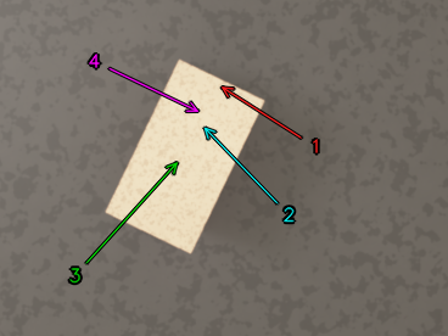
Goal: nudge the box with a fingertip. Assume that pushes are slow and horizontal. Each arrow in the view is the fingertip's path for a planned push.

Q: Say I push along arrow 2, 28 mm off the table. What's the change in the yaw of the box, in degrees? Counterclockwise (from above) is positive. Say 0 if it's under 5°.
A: 29
